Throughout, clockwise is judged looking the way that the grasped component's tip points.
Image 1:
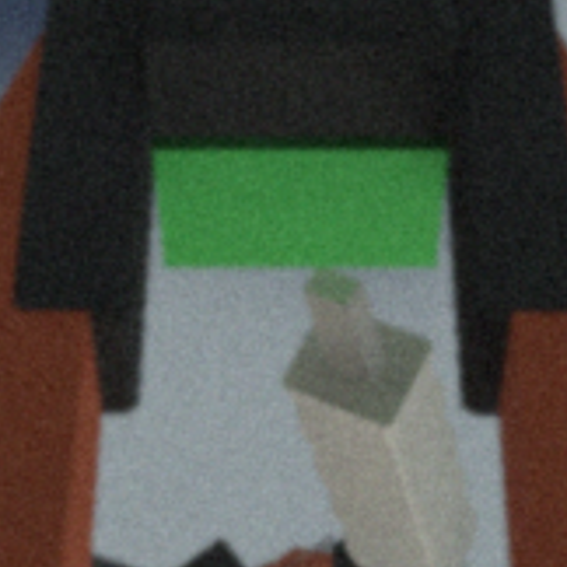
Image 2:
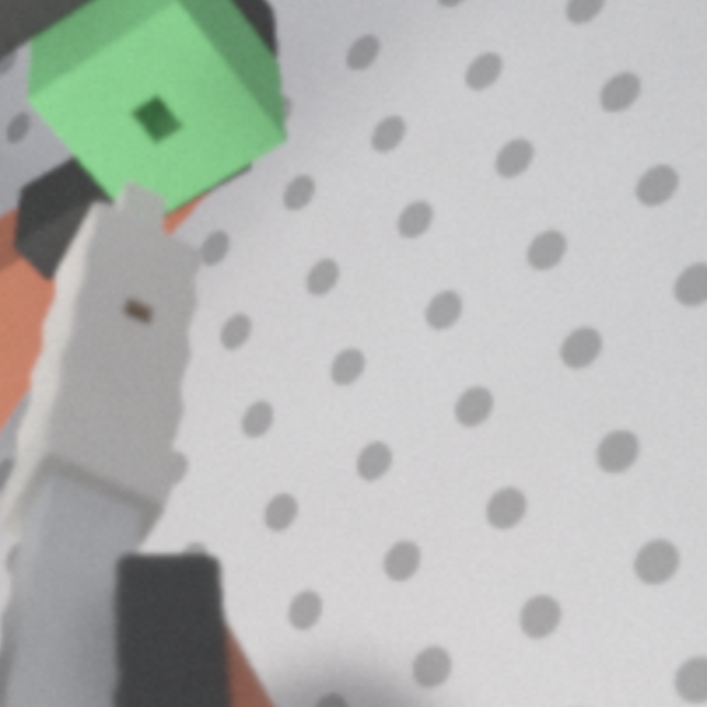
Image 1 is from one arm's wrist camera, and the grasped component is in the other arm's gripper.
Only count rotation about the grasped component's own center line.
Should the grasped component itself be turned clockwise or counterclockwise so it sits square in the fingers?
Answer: counterclockwise
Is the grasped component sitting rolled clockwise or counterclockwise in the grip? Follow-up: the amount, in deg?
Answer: clockwise, 24.6°
